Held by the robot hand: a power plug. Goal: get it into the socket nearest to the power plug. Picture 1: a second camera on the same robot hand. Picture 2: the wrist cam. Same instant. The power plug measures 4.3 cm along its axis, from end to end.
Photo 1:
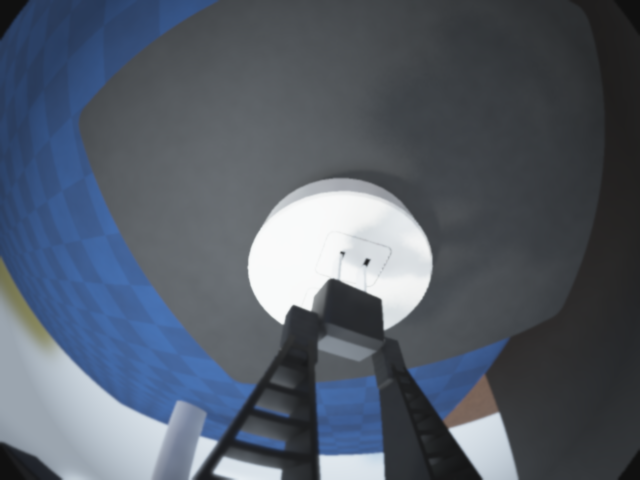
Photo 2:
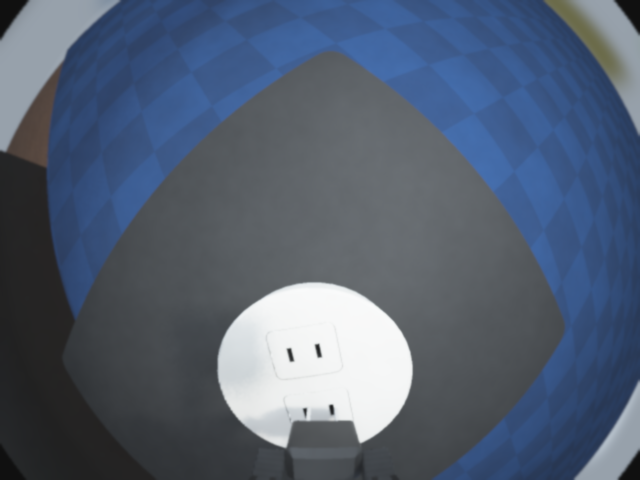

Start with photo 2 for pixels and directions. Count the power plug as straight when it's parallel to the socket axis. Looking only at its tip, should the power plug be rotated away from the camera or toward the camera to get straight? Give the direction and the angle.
Toward the camera, 9°
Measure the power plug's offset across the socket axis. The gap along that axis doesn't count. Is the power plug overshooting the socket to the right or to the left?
right
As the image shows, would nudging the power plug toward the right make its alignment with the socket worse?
Yes
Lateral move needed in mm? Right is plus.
-1.7 mm
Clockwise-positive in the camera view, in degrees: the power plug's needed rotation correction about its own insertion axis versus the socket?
-11°
